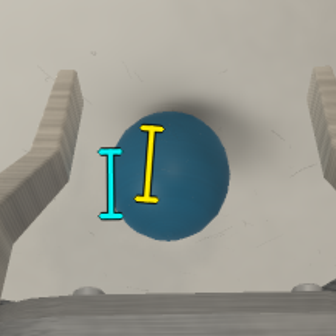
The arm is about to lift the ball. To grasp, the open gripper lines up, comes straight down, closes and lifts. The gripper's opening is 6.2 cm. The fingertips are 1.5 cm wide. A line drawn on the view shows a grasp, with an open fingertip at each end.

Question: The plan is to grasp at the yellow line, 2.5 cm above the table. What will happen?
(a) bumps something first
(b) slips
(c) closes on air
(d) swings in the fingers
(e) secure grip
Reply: e
